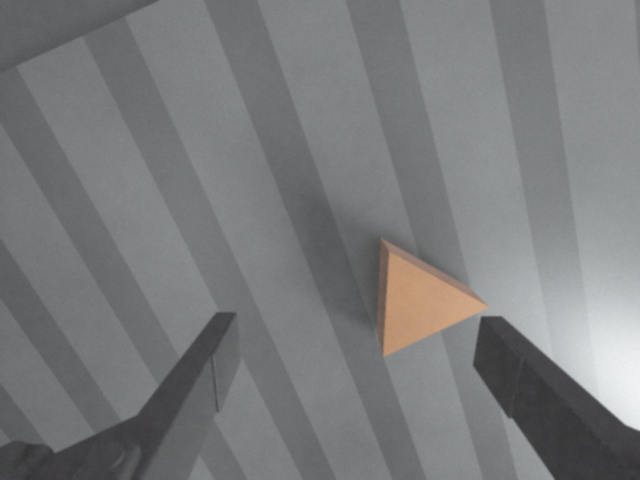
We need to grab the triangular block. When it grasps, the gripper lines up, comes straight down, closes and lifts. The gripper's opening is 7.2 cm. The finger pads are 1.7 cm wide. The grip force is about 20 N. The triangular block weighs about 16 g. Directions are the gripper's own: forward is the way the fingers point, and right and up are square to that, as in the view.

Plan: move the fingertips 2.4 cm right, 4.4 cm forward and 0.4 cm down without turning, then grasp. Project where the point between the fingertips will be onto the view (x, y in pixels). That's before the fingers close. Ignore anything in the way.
(401, 288)

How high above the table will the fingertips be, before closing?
0.4 cm

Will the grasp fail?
No
